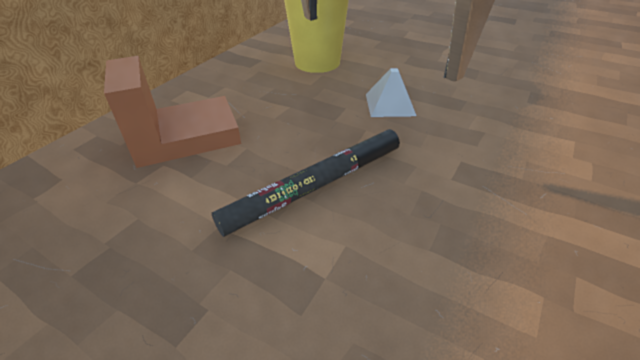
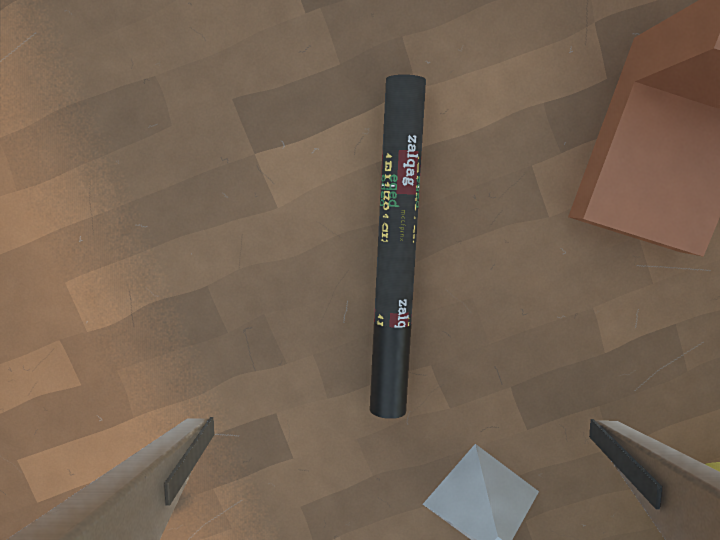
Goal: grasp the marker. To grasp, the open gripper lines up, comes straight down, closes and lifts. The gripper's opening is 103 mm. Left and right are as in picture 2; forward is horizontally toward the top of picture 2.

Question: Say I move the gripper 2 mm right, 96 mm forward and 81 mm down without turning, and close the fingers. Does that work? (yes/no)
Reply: yes

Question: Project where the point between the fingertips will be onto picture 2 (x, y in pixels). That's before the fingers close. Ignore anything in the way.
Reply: (394, 111)

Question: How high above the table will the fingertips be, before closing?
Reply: 7 mm
